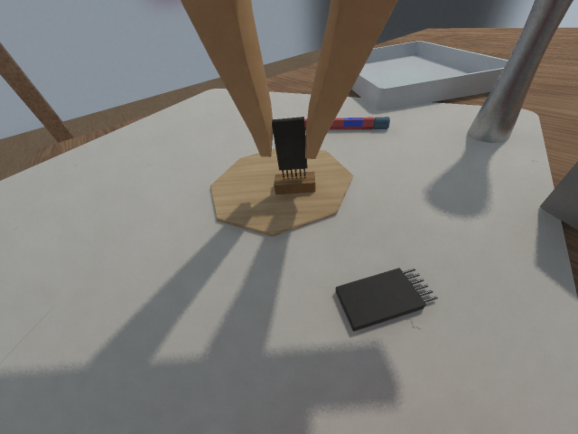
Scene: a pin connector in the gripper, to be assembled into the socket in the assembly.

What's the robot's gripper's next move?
It's lined up and straight, so slide it straight in.

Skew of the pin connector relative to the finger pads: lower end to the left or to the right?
Right
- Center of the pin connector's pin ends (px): [294, 176]
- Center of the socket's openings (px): [294, 178]
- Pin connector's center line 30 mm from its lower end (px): [288, 126]
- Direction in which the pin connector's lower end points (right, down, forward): [0.11, 0.72, 0.69]
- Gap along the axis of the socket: 1.1 mm
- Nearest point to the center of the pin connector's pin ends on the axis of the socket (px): [294, 176]
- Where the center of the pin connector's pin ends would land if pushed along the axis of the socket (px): [294, 178]
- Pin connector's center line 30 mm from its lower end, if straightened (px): [288, 127]
